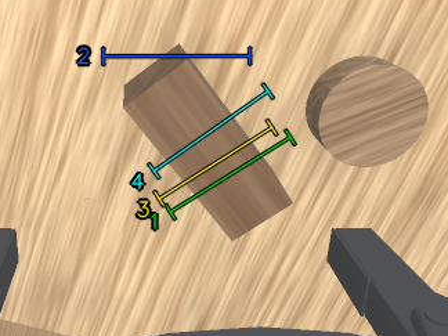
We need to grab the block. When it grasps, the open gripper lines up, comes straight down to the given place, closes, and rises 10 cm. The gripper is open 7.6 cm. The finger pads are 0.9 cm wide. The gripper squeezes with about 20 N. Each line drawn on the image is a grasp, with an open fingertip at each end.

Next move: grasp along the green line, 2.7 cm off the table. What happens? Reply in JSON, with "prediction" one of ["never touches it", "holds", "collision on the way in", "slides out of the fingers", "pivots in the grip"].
{"prediction": "holds"}
